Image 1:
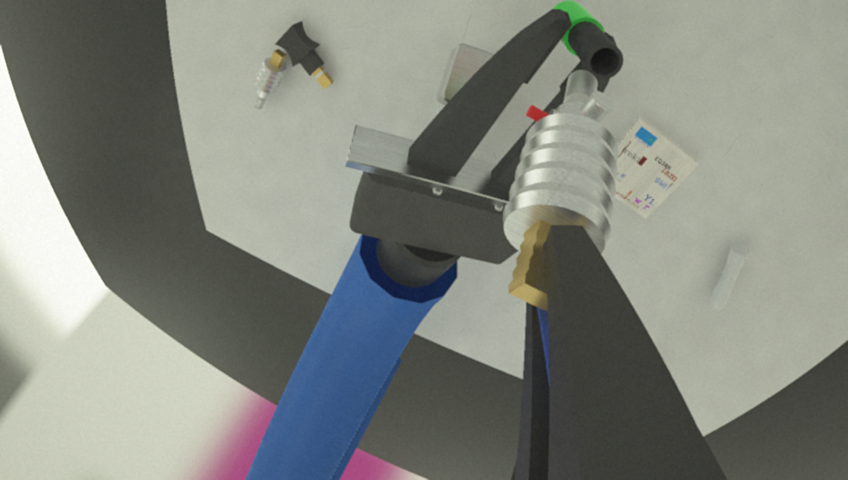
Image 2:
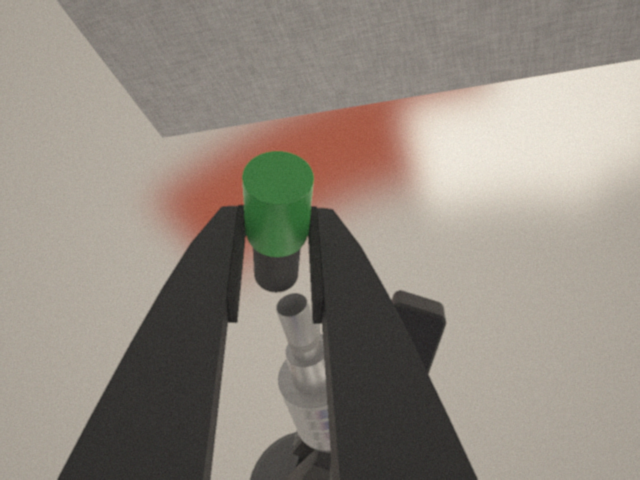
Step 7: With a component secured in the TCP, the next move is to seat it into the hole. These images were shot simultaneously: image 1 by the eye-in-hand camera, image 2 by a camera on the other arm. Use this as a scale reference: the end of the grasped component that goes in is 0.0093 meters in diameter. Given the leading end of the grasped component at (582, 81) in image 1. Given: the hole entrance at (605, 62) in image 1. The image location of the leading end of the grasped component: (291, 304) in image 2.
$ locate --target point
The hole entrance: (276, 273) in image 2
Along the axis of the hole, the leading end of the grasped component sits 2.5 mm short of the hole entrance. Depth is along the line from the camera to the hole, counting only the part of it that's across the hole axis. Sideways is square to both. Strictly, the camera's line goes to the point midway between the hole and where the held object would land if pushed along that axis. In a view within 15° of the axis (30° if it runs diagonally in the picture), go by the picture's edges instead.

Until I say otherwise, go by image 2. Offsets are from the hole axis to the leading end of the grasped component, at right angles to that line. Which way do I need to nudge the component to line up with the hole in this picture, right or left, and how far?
Left, 4.7 mm
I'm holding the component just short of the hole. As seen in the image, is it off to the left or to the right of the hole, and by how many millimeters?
To the right, 4.7 mm
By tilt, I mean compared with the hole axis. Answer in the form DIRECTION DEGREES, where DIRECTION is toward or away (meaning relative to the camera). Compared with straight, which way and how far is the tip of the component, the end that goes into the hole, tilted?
away 16
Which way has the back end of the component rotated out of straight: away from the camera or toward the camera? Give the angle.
Toward the camera, 16°
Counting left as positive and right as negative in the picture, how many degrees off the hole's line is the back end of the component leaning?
-16°
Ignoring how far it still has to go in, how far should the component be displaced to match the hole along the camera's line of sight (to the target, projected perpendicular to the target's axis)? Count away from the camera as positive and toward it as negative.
+8.4 mm
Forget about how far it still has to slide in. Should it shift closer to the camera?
No
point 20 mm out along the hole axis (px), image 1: (629, 93)
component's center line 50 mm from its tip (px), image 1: (560, 205)
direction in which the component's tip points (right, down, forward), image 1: [0.35, -0.82, 0.46]
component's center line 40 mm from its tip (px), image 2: (320, 388)
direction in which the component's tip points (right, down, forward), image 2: [-0.21, -0.77, -0.60]
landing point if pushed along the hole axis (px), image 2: (292, 300)
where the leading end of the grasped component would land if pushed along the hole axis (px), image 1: (580, 78)
